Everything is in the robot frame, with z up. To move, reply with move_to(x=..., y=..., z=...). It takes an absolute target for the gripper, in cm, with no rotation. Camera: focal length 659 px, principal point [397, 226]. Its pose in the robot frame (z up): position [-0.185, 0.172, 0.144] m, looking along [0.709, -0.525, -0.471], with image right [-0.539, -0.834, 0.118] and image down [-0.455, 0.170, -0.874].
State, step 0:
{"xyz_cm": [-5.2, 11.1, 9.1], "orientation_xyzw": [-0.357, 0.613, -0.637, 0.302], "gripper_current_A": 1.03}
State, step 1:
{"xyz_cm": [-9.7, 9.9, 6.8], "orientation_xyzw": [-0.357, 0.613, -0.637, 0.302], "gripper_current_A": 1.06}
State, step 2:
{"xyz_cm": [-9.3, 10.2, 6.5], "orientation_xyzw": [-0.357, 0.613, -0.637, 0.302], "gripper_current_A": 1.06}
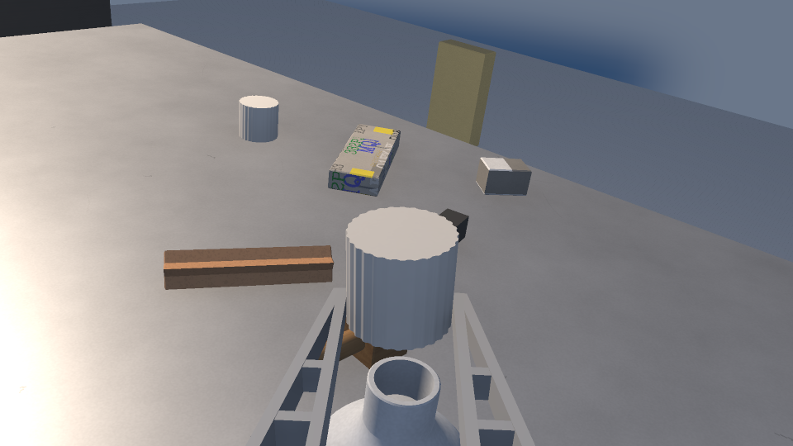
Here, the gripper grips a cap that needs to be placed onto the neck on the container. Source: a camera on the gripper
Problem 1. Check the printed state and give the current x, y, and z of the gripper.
[-9.3, 10.2, 6.5]

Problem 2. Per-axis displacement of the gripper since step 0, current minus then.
[-4.1, -0.9, -2.6]

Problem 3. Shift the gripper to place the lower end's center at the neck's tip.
move_to(x=-9.6, y=10.0, z=5.0)

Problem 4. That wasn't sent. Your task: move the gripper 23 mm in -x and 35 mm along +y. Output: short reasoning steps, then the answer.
Now at [-9.3, 10.2, 6.5]
Move by [-2.3, 3.5, 0.0]
x: -9.3 - 2.3 = -11.6
y: 10.2 + 3.5 = 13.7
z: 6.5 + 0.0 = 6.5
=> move_to(x=-11.6, y=13.7, z=6.5)
